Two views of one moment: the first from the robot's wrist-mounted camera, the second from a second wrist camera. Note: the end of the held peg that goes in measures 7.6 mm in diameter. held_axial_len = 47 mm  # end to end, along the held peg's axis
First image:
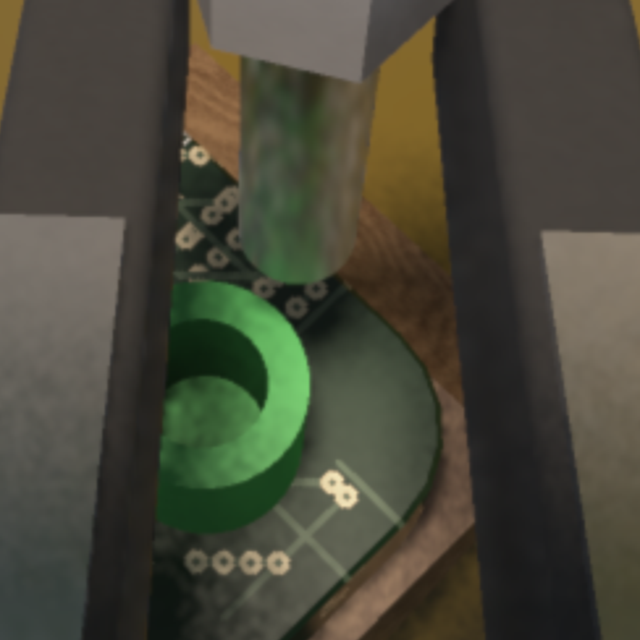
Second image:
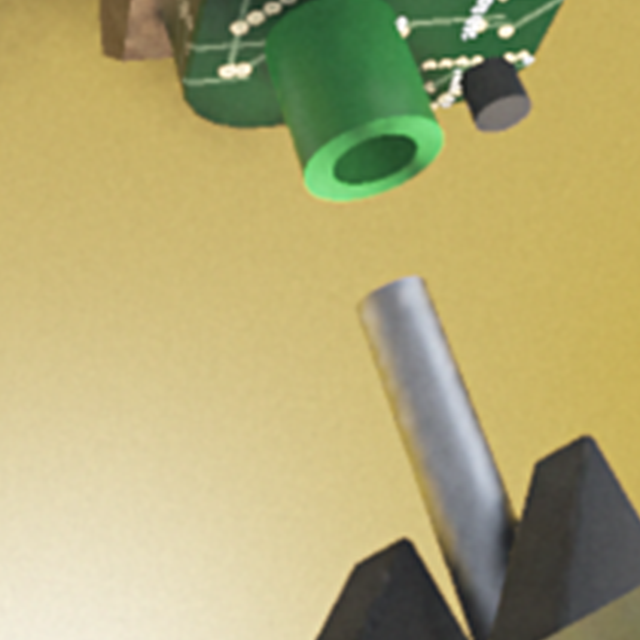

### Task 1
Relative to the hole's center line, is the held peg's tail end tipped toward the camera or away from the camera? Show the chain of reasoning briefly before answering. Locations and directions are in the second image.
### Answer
If it were straight, the held peg would be seen about 67° from end-on
It's seen about 71° from end-on
Its tail end leans 71 - 67 = 4° away from the camera, so its tip points toward the camera
So: Away

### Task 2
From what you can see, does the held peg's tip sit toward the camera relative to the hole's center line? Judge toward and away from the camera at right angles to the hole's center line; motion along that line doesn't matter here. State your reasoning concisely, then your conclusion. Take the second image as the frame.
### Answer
The second image: tip at (390, 295), hole at (375, 160)
The first image: tip at (297, 229), hole at (202, 382)
Let g be the gap along the axis, d the offset away from the second image's camera, and s the offset to the right in the second image
s ≈ -3.0 mm
In the second image it looks 13.7 mm out along the axis: 0.87 g + 0.5 d + 0.01 s = 13.7
In the first image it looks 9.5 mm out along the axis: 0.25 g + 0.87 d + 0.42 s = 9.5
Solving: g = 10.4 mm, d = 9.4 mm
So: No

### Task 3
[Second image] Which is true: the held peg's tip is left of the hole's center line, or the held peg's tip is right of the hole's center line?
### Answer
Left

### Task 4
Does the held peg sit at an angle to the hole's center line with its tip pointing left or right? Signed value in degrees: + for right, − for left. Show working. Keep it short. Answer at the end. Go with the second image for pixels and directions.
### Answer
Tip at (390, 295)
20 mm back along its center line: (460, 484)
If it were straight, that would be at (455, 483)
The difference has a component of 5.0 px right
At about 11.04 px/mm, that's 5.0 / 11.04 = 0.5 mm
Its tail end leans asin(0.5 / 20) = 1° that way, so its tip points left
So: -1
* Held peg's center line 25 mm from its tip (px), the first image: (310, 50)
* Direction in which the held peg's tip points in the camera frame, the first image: [0.07, 0.44, 0.89]
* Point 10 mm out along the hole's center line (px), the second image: (405, 243)
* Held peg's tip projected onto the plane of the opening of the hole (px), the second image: (362, 210)
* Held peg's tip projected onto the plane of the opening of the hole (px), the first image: (293, 277)
